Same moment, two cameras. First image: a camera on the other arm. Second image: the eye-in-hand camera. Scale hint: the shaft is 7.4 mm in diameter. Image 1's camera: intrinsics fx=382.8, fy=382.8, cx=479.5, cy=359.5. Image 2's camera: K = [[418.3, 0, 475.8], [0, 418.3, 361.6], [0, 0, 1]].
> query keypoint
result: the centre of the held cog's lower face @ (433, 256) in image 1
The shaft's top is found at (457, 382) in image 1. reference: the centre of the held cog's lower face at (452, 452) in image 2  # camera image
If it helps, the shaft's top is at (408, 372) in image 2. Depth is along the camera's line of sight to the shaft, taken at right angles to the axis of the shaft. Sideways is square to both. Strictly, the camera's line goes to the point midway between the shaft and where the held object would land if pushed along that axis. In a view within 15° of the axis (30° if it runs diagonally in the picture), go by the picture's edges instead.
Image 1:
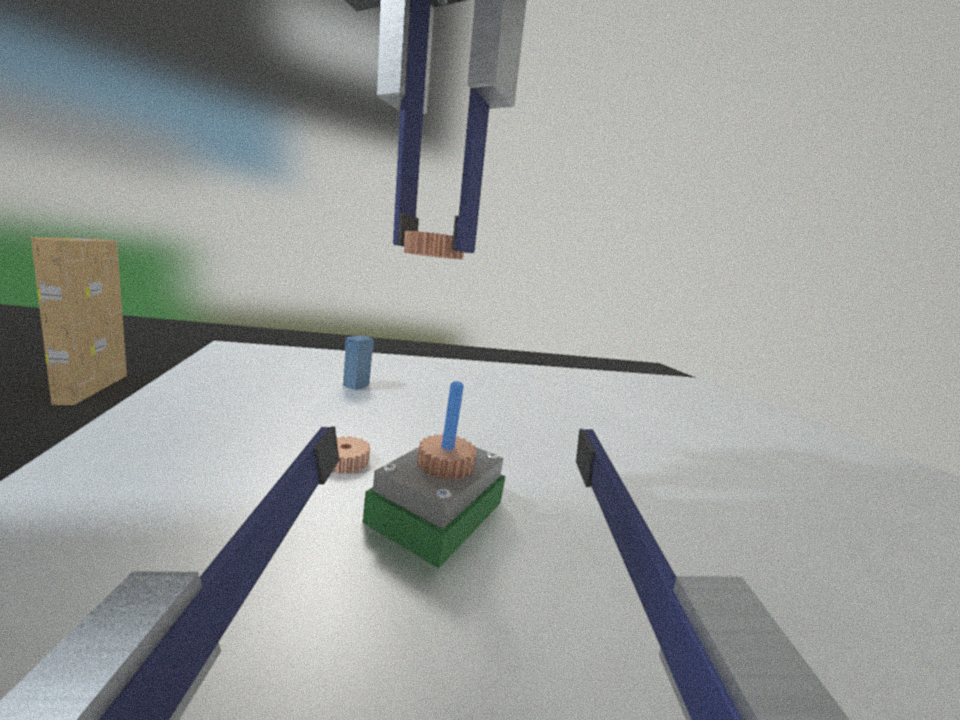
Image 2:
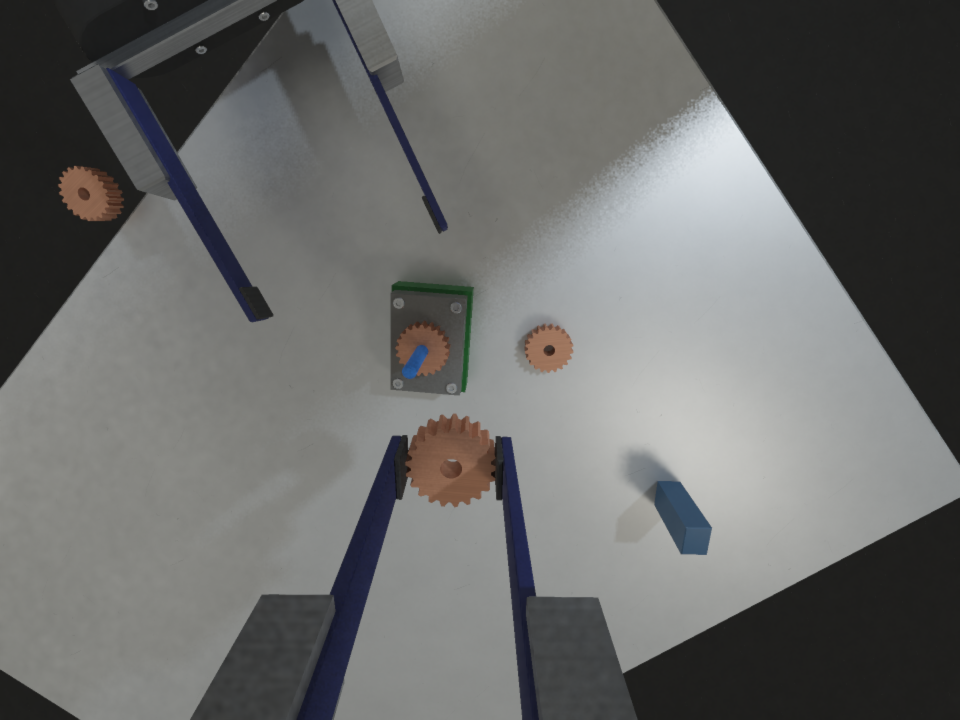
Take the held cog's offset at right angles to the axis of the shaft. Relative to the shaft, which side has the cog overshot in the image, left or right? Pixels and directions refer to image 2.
Right
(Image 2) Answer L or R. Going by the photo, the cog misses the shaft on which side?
R
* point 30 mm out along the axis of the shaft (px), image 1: (465, 326)
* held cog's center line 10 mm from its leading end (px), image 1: (435, 236)
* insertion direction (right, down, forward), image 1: [-0.16, 0.96, 0.24]
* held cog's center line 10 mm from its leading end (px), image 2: (451, 467)
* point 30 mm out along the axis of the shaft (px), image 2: (394, 396)
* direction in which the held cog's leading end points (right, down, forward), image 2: [0.00, -0.32, 0.95]
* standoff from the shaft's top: 61.6 mm
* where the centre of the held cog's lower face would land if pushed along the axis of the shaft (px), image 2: (465, 388)
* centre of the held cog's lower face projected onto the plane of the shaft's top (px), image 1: (420, 366)
